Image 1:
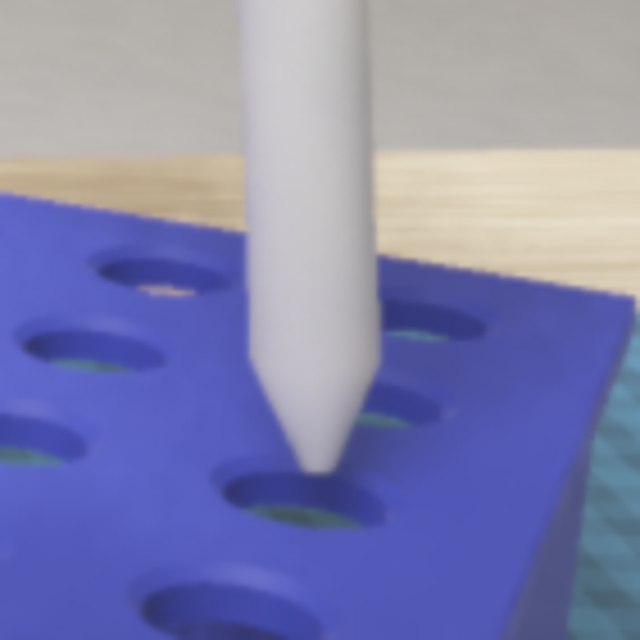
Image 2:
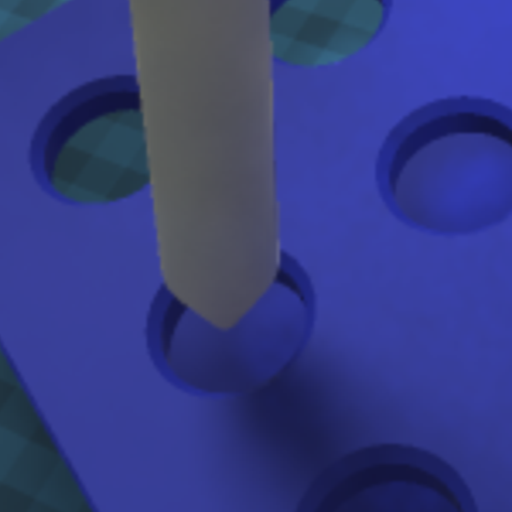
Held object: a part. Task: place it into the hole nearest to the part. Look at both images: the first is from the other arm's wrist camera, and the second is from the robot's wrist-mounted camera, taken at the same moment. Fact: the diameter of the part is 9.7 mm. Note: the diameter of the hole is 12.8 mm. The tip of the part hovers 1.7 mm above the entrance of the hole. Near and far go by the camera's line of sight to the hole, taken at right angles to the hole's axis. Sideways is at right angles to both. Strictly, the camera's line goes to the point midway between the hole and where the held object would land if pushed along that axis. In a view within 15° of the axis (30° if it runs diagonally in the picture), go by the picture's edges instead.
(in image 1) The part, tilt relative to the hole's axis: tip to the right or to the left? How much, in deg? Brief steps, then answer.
Tip at x=318, y=468
30 mm back along its center line: x=306, y=90
If it were straight, that would be at x=357, y=101
The difference has a component of 52.5 px to the left
At about 13.65 px/mm, that's 52.5 / 13.65 = 3.8 mm
Its upper end leans asin(3.8 / 30) = 7° that way, so its tip points to the right
=> right, 7°
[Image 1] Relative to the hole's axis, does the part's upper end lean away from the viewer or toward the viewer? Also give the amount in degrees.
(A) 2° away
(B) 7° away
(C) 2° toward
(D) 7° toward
B
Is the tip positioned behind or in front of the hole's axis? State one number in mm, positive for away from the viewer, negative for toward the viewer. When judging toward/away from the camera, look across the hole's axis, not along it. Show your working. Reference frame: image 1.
Image 1: tip at x=318, y=468, hole at x=306, y=490
Image 2: tip at x=224, y=316, hole at x=230, y=317
Let g be the gap along the axis, d the offset away from image 1's camera, and s the offset to the right in image 1
s ≈ 0.7 mm
In image 1 it looks 1.8 mm out along the axis: 0.93 g + 0.38 d = 1.8
In image 2 it looks 0.3 mm out along the axis: 0.56 g - 0.78 d - 0.29 s = 0.3
Solving: g = 1.7 mm, d = 0.6 mm
=> 0.6
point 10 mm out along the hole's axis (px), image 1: x=319, y=371
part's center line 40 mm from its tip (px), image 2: x=200, y=10
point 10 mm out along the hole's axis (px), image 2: x=203, y=252
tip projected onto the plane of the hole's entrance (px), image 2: x=229, y=326
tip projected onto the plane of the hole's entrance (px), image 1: x=315, y=488
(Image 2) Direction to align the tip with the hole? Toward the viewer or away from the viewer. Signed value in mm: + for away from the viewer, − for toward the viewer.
0.8
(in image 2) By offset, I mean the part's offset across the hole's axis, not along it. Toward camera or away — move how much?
0.8 mm away from the camera.
